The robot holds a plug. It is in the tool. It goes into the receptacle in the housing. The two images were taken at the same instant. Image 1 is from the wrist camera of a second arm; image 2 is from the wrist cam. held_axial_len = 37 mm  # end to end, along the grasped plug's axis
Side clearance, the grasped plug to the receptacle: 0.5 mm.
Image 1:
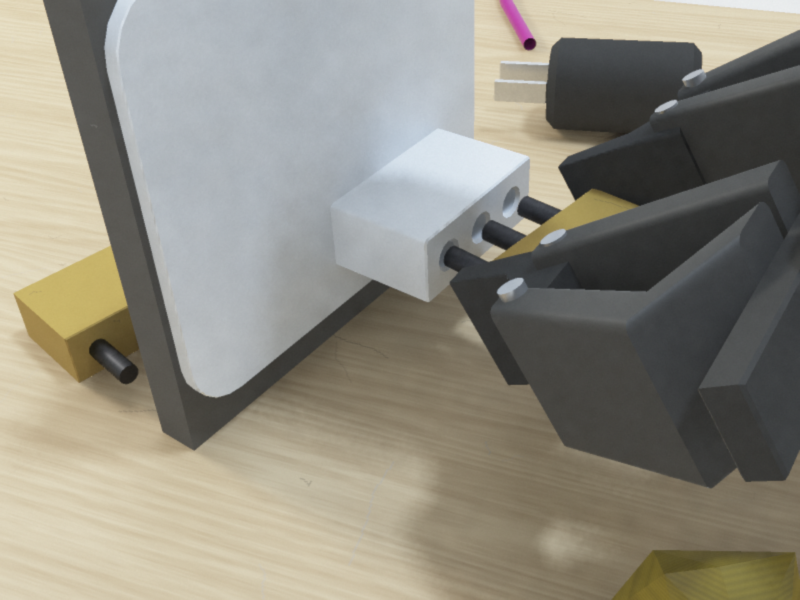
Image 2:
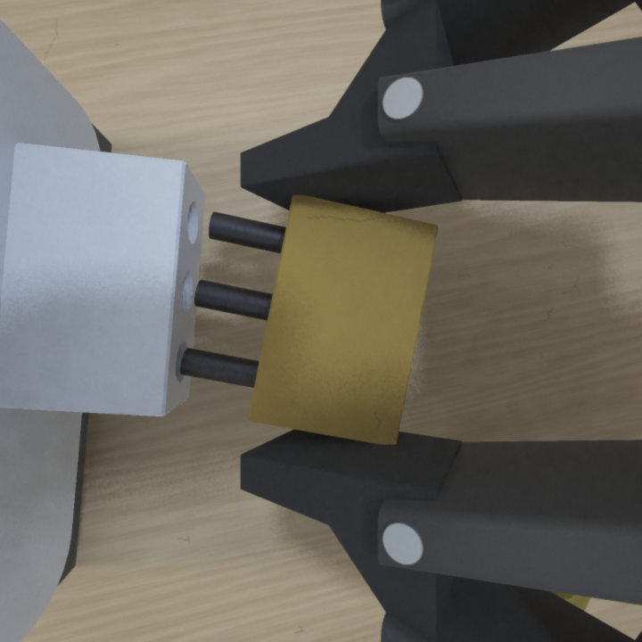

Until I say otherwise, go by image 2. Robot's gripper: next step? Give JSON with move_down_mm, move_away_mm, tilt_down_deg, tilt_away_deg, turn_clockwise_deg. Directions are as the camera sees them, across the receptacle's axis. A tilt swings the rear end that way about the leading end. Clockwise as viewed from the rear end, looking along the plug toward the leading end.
{"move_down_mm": 0.0, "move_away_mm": 0.0, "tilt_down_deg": -7, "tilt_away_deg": 1, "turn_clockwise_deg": 1}
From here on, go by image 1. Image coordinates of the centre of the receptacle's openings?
(481,227)
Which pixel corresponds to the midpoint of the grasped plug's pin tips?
(488,230)
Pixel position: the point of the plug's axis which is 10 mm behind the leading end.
(526,247)
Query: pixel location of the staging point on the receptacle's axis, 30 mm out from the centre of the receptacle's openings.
(608,273)
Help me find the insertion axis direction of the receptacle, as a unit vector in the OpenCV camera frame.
[-0.79, -0.35, 0.50]
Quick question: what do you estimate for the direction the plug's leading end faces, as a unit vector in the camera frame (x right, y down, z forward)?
[-0.72, -0.40, 0.57]
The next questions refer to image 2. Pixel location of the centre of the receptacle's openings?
(187,292)
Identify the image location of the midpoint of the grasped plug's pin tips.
(198,292)
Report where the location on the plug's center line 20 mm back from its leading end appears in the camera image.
(311,315)
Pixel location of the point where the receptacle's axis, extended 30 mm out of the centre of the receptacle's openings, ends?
(358,305)
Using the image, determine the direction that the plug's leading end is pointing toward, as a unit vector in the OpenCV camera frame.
[-0.98, -0.19, -0.08]
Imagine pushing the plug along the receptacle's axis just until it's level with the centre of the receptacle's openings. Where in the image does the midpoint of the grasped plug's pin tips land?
(187,292)
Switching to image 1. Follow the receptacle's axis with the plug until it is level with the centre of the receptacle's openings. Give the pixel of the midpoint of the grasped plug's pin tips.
(481,227)
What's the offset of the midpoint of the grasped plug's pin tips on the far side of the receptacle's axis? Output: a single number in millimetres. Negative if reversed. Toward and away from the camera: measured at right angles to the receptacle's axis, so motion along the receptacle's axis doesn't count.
0.0
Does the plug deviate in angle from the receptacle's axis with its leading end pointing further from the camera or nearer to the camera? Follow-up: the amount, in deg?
6 degrees further
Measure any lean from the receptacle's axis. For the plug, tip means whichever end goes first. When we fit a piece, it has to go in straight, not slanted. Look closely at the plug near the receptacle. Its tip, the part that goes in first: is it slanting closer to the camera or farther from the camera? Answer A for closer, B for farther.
B
